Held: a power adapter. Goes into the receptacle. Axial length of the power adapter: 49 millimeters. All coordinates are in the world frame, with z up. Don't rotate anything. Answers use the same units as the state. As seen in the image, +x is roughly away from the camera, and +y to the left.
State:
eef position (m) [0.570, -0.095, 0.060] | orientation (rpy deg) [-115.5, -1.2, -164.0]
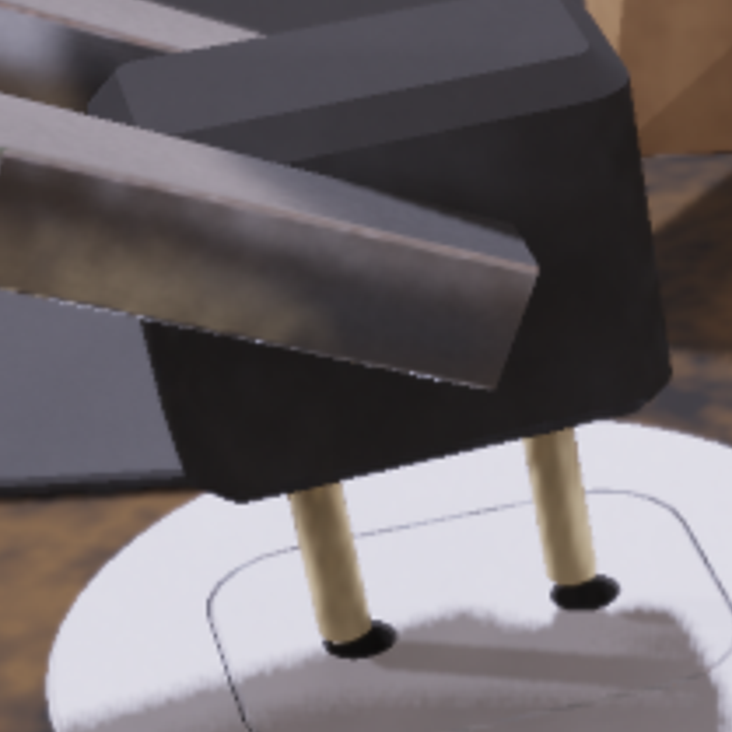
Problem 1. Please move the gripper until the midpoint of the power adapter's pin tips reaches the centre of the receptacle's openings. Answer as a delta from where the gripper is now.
[0.002, -0.001, -0.002]
